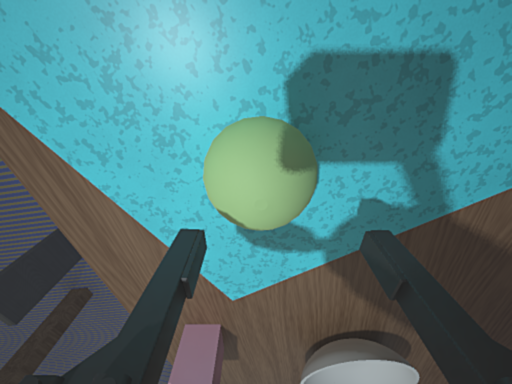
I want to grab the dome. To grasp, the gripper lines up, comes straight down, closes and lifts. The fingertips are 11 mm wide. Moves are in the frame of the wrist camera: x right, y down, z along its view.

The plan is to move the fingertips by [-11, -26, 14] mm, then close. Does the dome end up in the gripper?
No
